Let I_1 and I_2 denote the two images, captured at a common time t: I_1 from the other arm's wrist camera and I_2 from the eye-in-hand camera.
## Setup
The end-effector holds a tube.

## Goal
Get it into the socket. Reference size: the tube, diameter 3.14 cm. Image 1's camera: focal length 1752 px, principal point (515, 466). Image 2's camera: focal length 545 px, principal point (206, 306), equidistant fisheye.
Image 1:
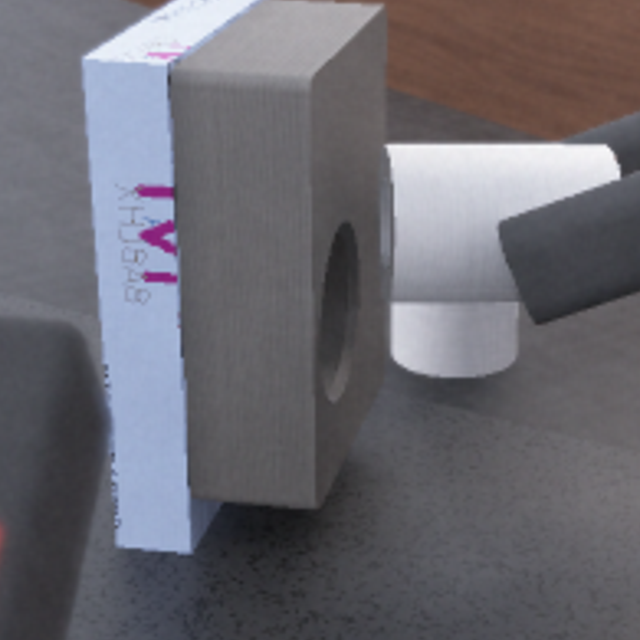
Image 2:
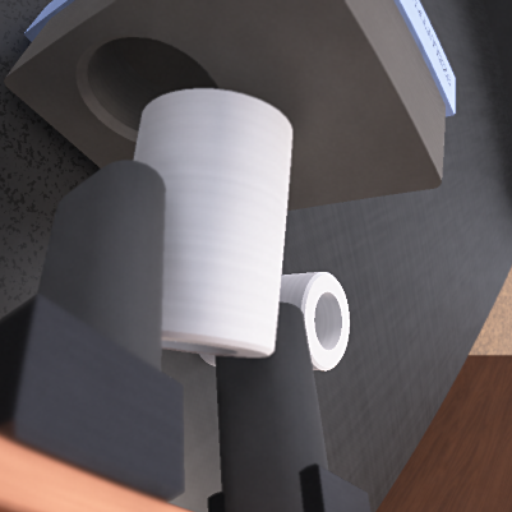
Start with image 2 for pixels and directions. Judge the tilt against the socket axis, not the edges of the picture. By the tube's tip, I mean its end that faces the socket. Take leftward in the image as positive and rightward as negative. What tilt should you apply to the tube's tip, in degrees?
-14°
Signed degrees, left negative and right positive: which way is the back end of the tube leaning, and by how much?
+14°
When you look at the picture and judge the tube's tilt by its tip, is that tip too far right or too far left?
The tip is too far left.
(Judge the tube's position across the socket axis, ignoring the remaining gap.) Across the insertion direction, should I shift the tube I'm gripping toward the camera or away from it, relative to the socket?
I should shift it away from the camera.
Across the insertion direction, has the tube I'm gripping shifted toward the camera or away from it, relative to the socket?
It has shifted toward the camera.
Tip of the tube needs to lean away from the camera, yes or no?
Yes
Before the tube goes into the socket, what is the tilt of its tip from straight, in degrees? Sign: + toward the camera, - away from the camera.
+11°
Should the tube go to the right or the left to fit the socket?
It should go to the left.
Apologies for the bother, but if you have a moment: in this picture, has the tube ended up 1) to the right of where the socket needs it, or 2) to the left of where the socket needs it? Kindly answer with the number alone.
1
